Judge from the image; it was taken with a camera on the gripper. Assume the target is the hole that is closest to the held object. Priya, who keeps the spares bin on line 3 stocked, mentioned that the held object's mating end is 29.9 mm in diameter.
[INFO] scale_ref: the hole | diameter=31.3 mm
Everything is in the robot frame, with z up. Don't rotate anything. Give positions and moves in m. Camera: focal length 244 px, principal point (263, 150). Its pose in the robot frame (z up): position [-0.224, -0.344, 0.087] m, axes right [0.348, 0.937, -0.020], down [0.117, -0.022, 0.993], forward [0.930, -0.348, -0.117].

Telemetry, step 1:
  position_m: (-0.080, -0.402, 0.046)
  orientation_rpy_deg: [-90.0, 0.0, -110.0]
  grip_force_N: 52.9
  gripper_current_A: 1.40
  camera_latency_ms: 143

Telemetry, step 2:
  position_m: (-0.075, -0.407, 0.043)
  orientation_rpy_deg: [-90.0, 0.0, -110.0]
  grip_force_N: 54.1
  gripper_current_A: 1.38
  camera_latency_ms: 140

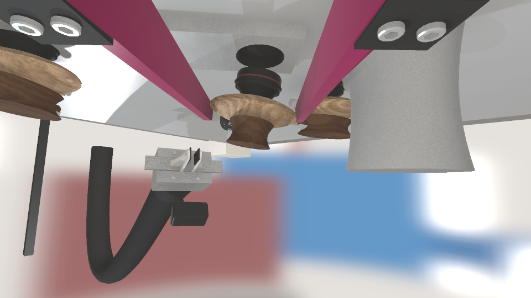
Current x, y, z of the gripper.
(-0.075, -0.407, 0.043)
